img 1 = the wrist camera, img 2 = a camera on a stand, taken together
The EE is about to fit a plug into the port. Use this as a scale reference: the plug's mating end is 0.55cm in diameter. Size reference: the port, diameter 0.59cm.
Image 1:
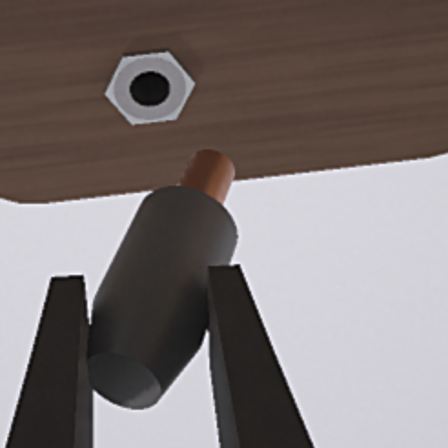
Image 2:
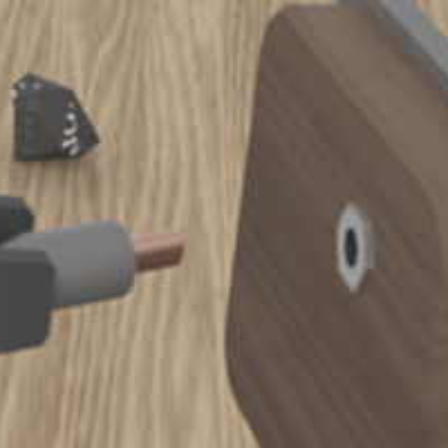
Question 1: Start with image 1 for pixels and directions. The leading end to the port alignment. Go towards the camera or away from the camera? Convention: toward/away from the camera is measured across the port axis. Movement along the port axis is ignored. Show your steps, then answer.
Image 1: leading end at (213, 164), port at (149, 89)
Image 2: leading end at (175, 246), port at (351, 248)
Let g be the gap along the axis, d the offset away from image 1's camera, and s the offset to the right in image 1
s ≈ 6.7 mm
In image 1 it looks 9.4 mm out along the axis: 0.51 g + 0.86 d - 0.05 s = 9.4
In image 2 it looks 24.5 mm out along the axis: 0.94 g - 0.15 d + 0.31 s = 24.5
Solving: g = 23.4 mm, d = -2.6 mm
So: away

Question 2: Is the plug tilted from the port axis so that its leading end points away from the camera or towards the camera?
towards

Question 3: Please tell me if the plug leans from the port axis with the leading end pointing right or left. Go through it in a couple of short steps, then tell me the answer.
Leading end at (213, 164)
30 mm back along its center line: (128, 367)
If it were straight, that would be at (251, 363)
The difference has a component of 123.8 px left
At about 11.32 px/mm, that's 123.8 / 11.32 = 10.9 mm
Its rear end leans asin(10.9 / 30) = 21° that way, so its leading end points right
So: right
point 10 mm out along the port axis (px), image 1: (153, 127)
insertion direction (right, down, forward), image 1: [-0.05, -0.48, 0.88]
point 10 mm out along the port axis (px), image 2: (283, 249)
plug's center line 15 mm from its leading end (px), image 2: (89, 263)
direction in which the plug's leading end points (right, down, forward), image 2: [0.82, -0.10, 0.56]
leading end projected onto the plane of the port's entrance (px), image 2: (333, 243)
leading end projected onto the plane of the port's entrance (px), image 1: (195, 66)

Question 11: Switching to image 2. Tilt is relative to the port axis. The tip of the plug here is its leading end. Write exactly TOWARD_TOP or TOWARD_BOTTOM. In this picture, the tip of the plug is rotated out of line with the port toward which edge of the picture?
TOWARD_TOP

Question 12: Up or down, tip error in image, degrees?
Up 8°

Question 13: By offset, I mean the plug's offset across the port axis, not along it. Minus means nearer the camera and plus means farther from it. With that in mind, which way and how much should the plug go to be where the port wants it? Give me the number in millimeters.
-7.1 mm

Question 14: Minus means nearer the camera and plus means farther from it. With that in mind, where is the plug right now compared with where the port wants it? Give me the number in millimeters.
+7.1 mm
